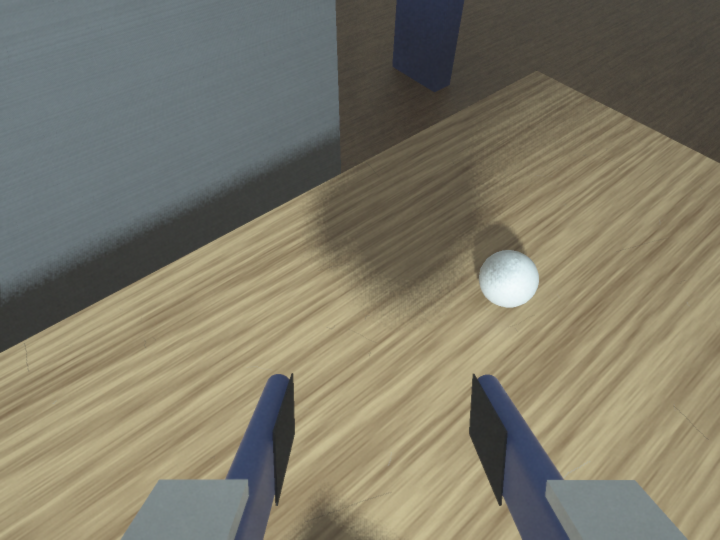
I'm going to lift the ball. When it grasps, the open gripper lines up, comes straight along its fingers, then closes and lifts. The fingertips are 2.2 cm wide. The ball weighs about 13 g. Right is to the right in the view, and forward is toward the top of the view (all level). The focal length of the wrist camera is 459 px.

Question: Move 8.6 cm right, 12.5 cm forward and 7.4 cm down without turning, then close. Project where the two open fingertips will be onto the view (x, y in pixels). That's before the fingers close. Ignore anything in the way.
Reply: [463, 254] and [555, 255]

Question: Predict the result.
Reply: It's held firmly, and lifts cleanly.
